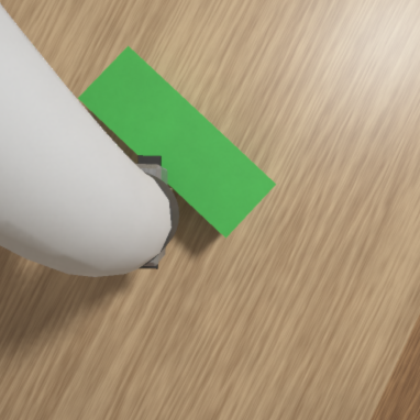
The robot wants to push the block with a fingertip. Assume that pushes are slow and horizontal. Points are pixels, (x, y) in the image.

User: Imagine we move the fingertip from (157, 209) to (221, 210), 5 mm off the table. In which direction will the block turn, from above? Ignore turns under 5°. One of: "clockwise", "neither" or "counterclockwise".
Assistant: counterclockwise
